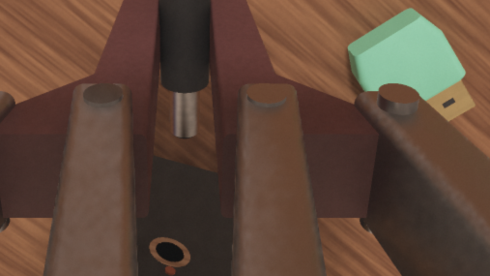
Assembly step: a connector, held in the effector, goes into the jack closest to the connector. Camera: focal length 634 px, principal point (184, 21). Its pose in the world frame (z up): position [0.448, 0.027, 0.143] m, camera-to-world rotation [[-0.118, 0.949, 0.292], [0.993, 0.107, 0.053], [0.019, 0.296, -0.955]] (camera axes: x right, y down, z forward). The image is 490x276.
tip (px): (184, 132)
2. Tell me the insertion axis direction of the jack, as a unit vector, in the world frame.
[0.98, -0.19, 0.00]
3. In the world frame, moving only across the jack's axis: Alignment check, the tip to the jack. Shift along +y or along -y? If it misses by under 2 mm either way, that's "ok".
+y
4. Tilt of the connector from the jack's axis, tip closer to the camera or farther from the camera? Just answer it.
farther
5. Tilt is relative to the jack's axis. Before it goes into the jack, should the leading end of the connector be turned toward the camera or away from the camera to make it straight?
toward
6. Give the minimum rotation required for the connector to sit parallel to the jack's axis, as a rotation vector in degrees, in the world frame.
[-1, -7, -18]
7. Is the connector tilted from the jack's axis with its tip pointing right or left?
right
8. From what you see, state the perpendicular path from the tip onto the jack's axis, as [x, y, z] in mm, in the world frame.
[0.9, 4.7, 1.0]
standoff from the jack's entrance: 24.8 mm
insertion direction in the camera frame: [-0.30, 0.91, 0.28]
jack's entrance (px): (169, 251)
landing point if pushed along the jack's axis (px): (146, 242)
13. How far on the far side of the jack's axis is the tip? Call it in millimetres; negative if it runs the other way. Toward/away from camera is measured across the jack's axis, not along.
0.1
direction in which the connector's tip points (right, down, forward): [0.00, 0.91, 0.41]
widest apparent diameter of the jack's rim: 30 px
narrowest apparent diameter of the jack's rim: 18 px
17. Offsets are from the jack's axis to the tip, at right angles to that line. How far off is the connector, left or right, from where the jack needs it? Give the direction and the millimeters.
4.9 mm left
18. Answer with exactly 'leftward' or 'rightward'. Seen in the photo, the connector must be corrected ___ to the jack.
rightward
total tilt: 19°
